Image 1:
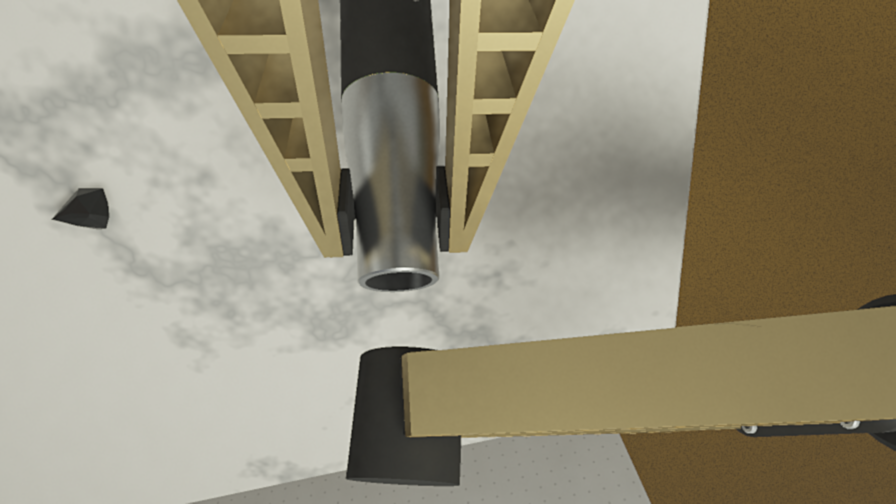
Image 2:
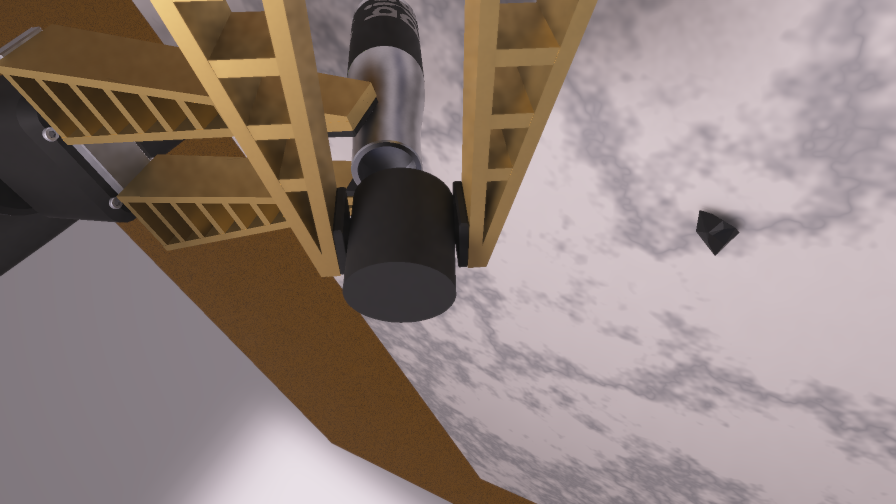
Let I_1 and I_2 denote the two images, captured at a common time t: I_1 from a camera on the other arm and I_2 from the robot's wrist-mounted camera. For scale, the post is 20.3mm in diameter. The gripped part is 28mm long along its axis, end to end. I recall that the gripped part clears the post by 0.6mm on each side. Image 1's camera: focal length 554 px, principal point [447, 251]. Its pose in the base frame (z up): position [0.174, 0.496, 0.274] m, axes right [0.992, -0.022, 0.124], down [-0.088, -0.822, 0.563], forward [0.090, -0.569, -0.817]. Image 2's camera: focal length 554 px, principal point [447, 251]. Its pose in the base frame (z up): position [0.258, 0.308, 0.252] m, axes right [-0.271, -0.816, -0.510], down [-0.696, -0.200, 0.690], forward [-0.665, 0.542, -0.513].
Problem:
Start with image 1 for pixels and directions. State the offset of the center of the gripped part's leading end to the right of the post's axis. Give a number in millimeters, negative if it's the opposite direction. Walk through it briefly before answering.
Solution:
Leading end at [412, 360], post at [398, 281]
Gap along the axis ≈ 18.7 mm
Pushed straight on, it lands at [408, 286]
Its miss has a component of 9.2 px to the right
Scale that way ≈ 3.98 px/mm
Offset = 9.2 / 3.98 = 2.3 mm
Answer: 2.3
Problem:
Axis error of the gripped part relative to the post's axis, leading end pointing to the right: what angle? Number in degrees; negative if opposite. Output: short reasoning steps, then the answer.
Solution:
Leading end at [412, 360]
20 mm back along its center line: [405, 445]
If it were straight, that would be at [416, 446]
The difference has a component of 11.0 px to the left
At about 4.33 px/mm, that's 11.0 / 4.33 = 2.5 mm
Its back end leans asin(2.5 / 20) = 7° that way, so its leading end points to the right
Answer: 7
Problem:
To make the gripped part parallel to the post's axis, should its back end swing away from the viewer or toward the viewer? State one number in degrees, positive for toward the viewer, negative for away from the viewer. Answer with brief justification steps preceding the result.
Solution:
If it were straight, the gripped part would be seen about 82° from end-on
It's seen about 76° from end-on
Its back end leans 82 - 76 = 6° toward the viewer, so its leading end points away from the viewer
Answer: -6
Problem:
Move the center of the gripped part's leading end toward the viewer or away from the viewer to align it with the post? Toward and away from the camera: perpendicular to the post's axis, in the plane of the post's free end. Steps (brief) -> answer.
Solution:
Image 1: leading end at [412, 360], post at [398, 281]
Image 2: leading end at [403, 202], post at [387, 171]
Let g be the gap along the axis, d the offset away from image 1's camera, and s the offset to the right in image 1
s ≈ 2.3 mm
In image 1 it looks 19.4 mm out along the axis: 0.96 g + 0.28 d = 19.4
In image 2 it looks 4.1 mm across the axis (right is positive): 0.95 d - 0.33 s = 4.1
Solving: g = 18.7 mm, d = 5.1 mm
Answer: toward
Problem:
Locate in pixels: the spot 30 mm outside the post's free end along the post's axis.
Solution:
[404, 407]
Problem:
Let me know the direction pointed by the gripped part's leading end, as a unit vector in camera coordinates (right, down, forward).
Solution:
[0.05, -0.90, 0.43]
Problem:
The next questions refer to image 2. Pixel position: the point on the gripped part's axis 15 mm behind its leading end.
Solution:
[401, 249]
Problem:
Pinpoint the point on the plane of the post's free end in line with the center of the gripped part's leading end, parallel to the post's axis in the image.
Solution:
[401, 160]
